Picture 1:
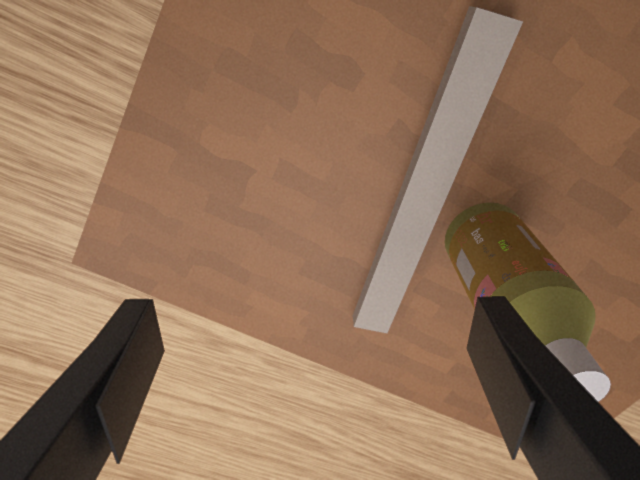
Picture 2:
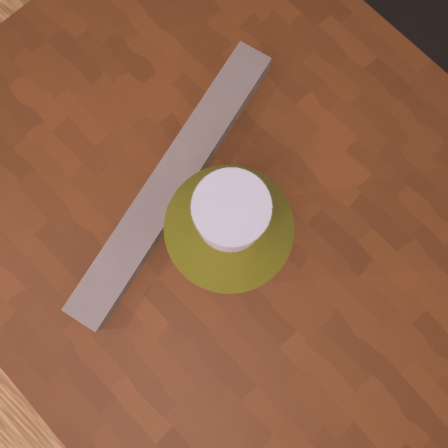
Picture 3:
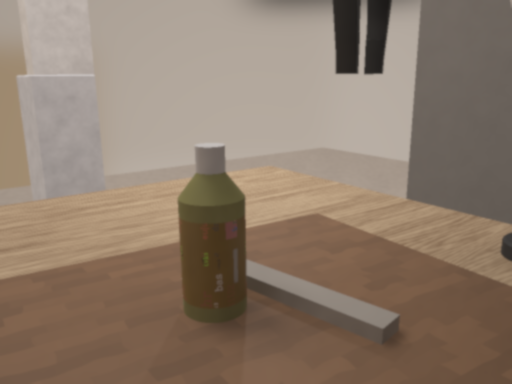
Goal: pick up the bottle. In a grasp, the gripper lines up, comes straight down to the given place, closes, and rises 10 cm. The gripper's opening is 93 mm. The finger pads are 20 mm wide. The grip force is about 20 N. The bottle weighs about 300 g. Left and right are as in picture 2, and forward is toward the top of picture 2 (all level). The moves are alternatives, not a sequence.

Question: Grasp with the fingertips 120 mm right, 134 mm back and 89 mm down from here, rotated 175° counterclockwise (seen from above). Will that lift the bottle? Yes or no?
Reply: Yes

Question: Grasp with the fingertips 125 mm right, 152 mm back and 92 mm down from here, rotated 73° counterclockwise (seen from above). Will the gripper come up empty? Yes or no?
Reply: Yes

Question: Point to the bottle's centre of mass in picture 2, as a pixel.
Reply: (227, 238)

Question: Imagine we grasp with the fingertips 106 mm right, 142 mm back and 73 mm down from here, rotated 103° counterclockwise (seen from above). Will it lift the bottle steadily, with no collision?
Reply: Yes.

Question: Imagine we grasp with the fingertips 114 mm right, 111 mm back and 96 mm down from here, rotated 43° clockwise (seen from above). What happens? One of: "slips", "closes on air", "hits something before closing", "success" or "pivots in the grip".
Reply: slips

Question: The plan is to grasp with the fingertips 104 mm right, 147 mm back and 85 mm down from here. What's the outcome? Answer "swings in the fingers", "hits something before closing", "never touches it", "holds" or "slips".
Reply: holds

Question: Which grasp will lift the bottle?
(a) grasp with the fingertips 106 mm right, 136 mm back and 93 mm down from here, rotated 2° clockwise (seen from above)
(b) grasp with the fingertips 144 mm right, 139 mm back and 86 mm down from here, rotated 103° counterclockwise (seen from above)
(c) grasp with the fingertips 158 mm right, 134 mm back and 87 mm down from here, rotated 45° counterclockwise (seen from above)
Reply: (a)

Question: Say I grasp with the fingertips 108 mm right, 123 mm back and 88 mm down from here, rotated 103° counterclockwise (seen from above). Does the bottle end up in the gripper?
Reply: Yes.

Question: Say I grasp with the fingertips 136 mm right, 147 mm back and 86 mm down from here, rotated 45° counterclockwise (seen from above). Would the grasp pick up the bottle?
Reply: No.

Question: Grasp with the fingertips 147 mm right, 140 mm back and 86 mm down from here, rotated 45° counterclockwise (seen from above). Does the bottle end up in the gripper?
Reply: No.

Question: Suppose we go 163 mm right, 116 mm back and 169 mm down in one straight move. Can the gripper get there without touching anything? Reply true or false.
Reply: false

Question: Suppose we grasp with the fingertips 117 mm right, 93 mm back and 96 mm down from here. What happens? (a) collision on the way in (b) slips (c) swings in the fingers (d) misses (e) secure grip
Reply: d

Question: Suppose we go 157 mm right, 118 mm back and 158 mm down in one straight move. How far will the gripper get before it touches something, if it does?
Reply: About 234 mm
